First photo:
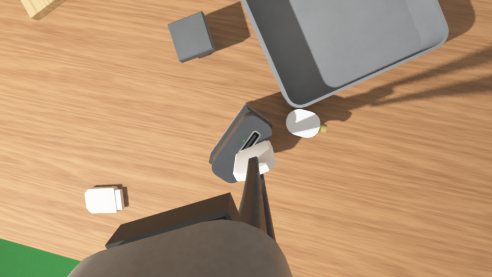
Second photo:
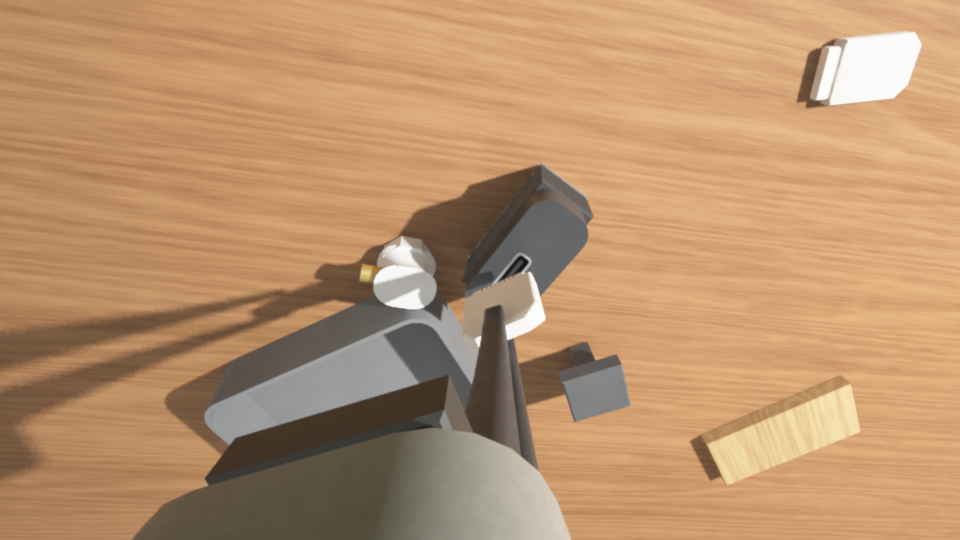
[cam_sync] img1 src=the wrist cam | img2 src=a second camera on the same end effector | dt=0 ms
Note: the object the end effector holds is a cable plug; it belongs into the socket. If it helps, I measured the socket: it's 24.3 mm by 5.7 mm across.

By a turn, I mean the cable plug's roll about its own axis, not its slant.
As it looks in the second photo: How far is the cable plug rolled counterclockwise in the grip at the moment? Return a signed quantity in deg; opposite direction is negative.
6
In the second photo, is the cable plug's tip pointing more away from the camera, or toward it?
Away
